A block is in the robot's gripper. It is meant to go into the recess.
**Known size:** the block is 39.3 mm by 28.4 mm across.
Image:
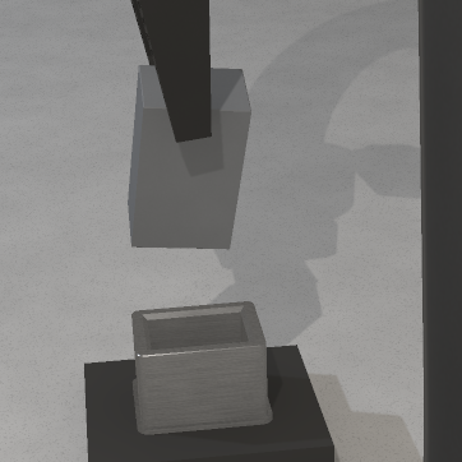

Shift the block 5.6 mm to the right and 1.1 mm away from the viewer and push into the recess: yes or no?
No. Tilt the block's back end 8° to the left and 16° away from the viewer, pivoting on its tip. Then make that move, and push it straight in.
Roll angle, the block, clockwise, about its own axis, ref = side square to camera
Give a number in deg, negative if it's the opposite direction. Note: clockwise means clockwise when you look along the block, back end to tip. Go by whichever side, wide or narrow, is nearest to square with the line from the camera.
-9
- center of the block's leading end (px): (177, 226)
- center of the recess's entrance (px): (197, 327)
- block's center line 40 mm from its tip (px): (187, 143)
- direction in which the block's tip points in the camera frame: [-0.10, 0.70, 0.71]
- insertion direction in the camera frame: [0.05, 0.87, 0.49]
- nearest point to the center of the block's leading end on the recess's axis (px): (191, 224)
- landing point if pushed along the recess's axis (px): (183, 329)
